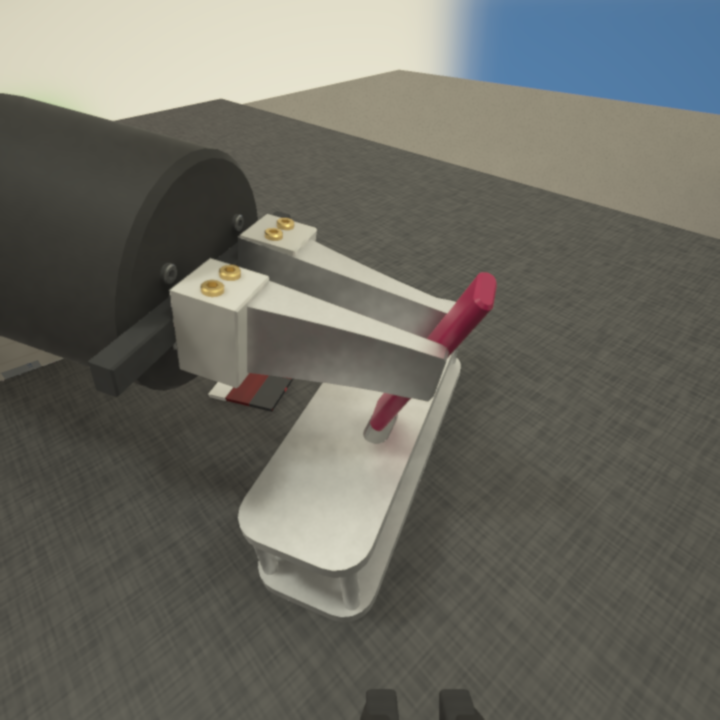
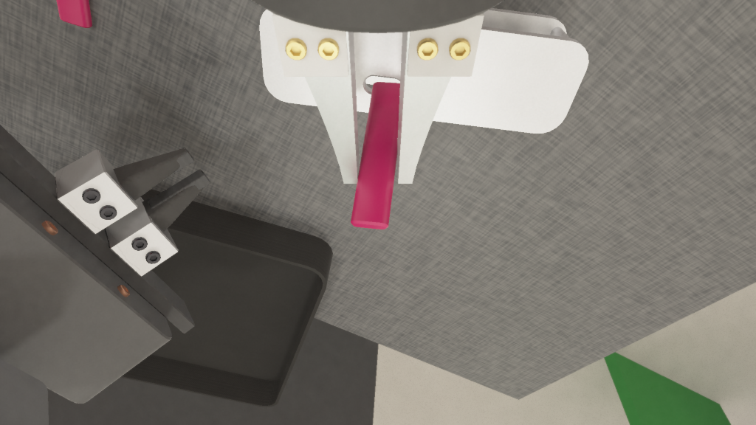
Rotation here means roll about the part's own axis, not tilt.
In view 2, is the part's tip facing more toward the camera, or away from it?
Away
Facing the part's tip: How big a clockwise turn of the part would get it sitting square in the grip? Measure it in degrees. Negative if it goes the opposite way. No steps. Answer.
-3.3
